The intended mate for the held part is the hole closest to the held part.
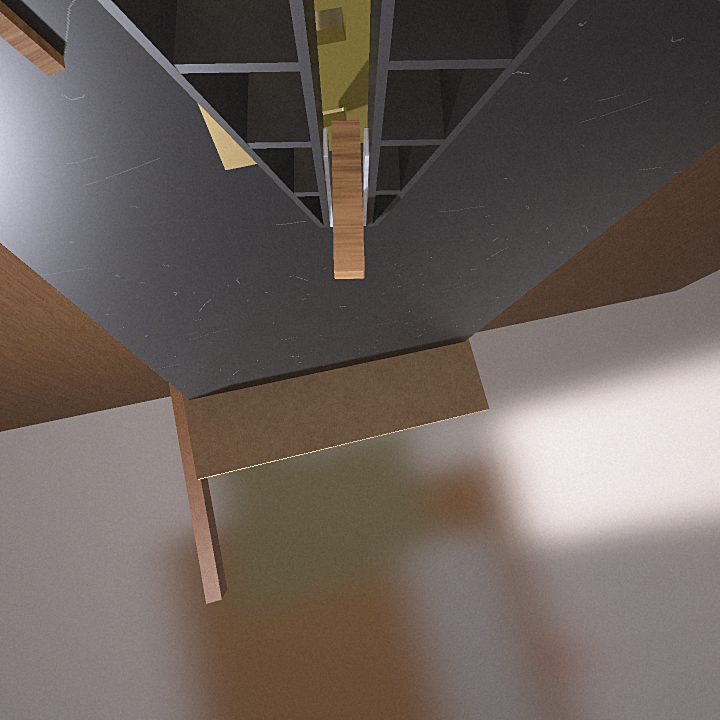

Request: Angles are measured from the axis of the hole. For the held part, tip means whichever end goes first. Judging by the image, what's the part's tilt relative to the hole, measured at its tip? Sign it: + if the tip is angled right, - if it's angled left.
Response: 12°
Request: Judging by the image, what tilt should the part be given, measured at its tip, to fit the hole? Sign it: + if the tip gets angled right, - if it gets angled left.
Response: -12°
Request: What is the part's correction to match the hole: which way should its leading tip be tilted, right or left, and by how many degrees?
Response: Left, 12 degrees
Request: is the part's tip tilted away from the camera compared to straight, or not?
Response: yes
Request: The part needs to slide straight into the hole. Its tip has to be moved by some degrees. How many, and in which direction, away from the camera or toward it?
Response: 4 degrees, toward the camera.
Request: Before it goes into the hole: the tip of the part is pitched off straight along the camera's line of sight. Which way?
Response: Away from the lens
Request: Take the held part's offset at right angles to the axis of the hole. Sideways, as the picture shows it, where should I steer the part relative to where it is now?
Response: Further left
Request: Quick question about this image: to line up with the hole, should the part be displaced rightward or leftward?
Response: It should be displaced leftward.
